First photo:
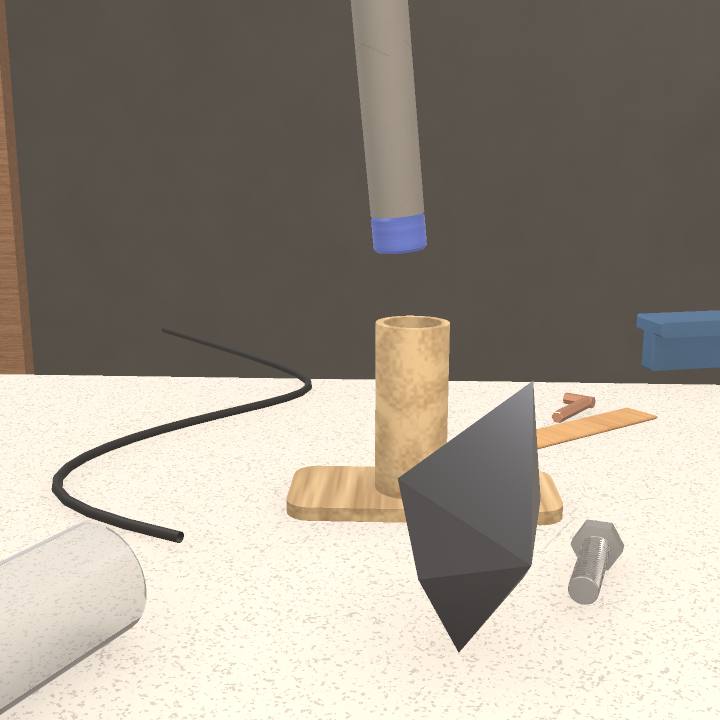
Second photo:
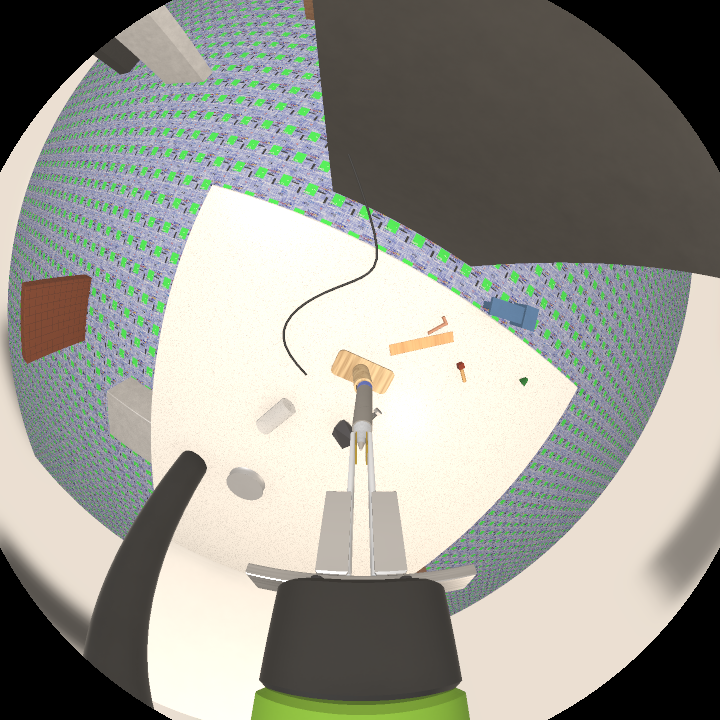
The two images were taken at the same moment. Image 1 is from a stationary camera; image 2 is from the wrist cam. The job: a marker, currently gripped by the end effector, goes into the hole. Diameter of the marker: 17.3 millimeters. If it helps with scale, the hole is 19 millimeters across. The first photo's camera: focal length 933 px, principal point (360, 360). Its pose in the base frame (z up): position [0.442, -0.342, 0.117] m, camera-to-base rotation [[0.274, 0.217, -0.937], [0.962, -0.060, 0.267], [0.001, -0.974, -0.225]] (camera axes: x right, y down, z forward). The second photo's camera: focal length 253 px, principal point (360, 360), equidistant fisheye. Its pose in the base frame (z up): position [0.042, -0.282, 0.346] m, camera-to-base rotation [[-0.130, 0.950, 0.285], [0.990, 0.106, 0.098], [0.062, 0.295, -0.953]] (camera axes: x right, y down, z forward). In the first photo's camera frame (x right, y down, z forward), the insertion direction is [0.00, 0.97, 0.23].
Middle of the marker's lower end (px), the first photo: (400, 249)
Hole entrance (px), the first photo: (412, 322)
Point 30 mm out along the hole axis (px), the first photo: (414, 228)
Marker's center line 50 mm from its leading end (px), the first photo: (386, 90)
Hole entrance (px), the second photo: (363, 387)
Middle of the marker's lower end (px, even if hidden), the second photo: (364, 387)
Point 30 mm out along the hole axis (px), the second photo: (365, 397)
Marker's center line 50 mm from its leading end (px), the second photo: (363, 408)
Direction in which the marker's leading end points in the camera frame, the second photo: [0.04, -0.29, 0.95]
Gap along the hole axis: 22.5 mm
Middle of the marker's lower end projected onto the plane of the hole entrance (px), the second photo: (363, 380)
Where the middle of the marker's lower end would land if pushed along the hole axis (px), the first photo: (399, 317)
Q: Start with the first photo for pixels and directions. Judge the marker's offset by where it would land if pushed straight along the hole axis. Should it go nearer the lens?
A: Yes
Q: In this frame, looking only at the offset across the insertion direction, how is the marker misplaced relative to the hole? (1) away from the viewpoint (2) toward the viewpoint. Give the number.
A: 1
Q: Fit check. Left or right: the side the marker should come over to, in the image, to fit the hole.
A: Right
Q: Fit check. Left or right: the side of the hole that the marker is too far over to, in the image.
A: Left
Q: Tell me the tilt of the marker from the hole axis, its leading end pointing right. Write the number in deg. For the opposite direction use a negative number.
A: 5
